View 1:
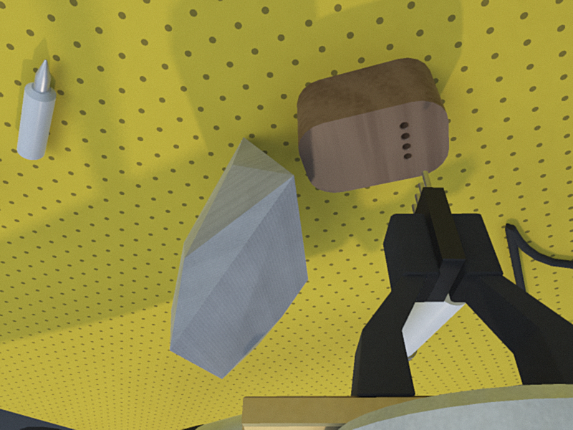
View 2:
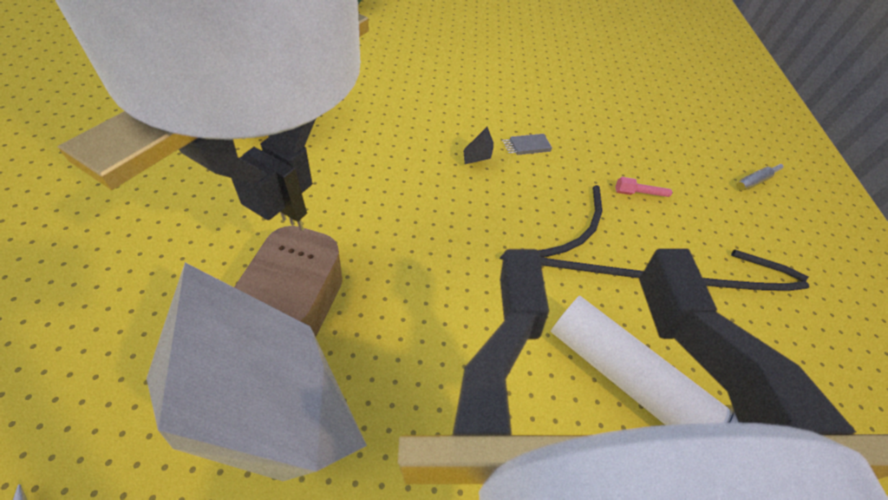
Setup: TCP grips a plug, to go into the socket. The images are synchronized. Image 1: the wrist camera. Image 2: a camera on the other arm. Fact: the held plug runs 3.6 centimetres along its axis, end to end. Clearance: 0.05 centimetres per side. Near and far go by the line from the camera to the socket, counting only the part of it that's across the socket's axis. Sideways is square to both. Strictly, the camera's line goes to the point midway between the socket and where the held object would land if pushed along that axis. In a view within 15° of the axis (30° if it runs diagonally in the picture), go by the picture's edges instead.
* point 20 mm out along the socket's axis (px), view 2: [289, 226]
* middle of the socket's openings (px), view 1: [406, 141]
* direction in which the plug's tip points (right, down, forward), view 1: [0.02, -0.74, 0.67]
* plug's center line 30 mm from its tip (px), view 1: [438, 264]
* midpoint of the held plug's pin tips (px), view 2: [288, 221]
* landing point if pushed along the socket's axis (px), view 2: [297, 252]

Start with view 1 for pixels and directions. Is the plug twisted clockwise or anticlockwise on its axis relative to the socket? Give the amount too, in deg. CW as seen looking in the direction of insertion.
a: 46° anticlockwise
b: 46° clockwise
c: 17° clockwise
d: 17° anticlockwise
c

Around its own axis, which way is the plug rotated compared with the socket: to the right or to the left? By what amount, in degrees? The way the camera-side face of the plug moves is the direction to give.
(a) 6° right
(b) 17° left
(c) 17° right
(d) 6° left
c

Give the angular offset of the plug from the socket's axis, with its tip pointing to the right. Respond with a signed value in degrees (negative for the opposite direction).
0
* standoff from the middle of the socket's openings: 23.8 mm
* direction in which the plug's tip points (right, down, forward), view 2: [-0.07, 0.59, 0.81]
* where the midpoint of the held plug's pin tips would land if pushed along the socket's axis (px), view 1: [406, 142]
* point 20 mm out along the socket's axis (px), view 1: [416, 180]

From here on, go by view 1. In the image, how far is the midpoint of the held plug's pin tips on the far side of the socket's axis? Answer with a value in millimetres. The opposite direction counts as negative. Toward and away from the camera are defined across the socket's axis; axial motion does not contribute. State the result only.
+0.4
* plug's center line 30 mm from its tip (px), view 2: [272, 172]

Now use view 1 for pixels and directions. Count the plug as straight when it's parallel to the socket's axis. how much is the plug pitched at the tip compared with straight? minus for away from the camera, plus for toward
-2°

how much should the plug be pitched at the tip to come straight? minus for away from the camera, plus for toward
+2°
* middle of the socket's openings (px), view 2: [296, 251]
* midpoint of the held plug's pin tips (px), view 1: [419, 189]

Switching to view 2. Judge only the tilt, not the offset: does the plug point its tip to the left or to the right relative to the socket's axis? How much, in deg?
right, 2°

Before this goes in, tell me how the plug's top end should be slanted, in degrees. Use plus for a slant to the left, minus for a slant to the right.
-2°
